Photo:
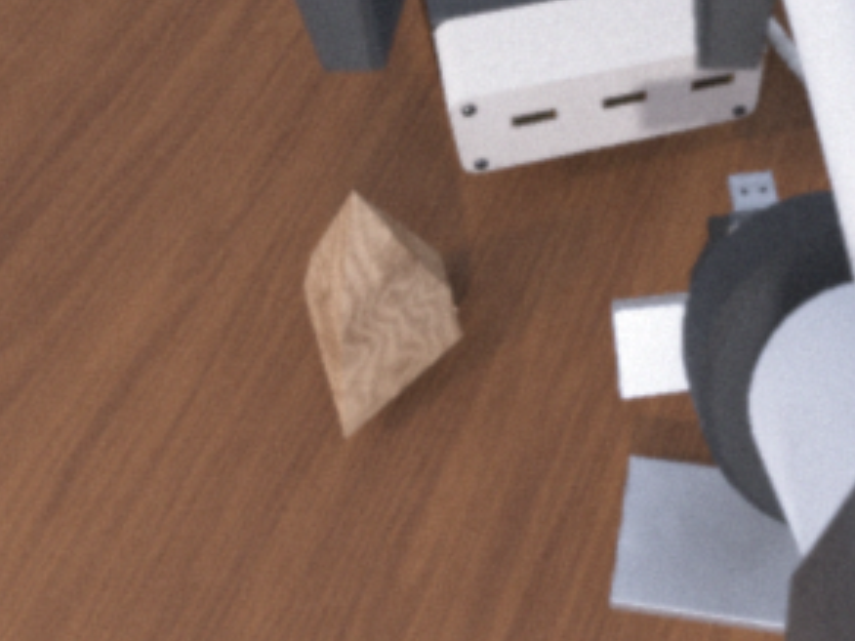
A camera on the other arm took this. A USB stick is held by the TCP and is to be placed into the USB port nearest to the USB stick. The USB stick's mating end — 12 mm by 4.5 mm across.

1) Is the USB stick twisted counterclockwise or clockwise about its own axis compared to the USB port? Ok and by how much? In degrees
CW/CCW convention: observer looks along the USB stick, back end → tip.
Hard to tell from this view: probably between 17° clockwise and 15° counterclockwise. A closer look or another angle would help.
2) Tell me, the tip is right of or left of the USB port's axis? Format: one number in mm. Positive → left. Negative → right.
-1.0
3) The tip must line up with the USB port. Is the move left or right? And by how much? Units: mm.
Left, 1.0 mm
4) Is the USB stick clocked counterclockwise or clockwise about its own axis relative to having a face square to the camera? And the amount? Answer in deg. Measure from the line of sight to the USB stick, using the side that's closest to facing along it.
Unclear from this view: somewhere between 26° clockwise and 6° counterclockwise. A closer look or another angle would help.
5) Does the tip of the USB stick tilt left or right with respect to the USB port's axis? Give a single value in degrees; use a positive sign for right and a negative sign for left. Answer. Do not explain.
6
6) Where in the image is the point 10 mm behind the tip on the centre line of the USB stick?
[756, 208]
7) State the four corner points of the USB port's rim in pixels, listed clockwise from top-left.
[693, 81], [733, 73], [731, 82], [692, 90]
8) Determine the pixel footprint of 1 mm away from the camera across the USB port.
1.8
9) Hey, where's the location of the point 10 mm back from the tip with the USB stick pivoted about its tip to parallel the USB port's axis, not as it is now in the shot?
[759, 208]
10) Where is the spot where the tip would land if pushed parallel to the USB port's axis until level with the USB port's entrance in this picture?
[714, 76]
